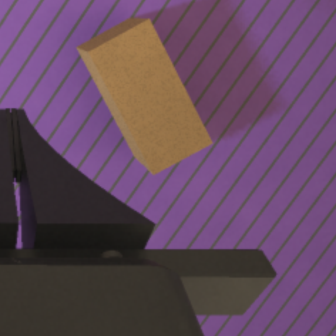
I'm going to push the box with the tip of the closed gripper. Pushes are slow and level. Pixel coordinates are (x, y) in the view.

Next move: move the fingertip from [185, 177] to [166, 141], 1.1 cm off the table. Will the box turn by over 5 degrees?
No
